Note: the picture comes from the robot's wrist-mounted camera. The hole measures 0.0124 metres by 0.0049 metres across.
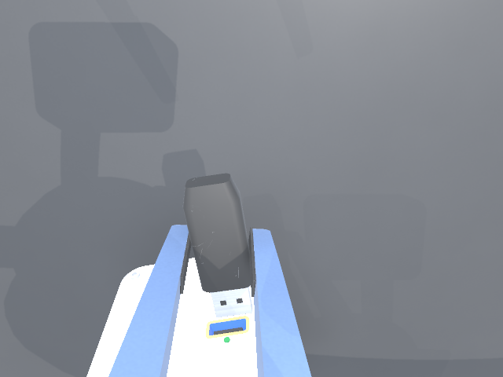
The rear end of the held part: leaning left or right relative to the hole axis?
Right

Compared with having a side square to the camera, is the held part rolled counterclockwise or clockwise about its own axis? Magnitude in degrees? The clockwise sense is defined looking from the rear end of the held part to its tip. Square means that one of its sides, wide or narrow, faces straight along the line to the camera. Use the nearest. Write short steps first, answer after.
Across its tip, its midline runs from (216,313) to (252,309)
Square to the camera, that would run from (216,315) to (252,307)
So it's rolled about 9° clockwise
Answer: 9 degrees clockwise

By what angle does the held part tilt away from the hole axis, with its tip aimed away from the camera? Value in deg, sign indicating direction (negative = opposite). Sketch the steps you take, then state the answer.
If it were straight, the held part would be seen about 44° from end-on
It's seen about 51° from end-on
Its rear end leans 51 - 44 = 7° away from the camera, so its tip points towards the camera
Answer: -7

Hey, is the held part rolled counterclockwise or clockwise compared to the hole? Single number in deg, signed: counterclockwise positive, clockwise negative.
1
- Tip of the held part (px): (234,311)
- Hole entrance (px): (227,327)
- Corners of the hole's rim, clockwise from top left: (209,323), (245,318), (246,330), (208,335)
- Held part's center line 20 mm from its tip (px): (224,260)
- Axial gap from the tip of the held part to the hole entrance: 3.8 mm
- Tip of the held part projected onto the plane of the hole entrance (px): (236,319)
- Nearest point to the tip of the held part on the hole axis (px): (225,319)
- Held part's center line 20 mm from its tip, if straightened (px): (220,266)
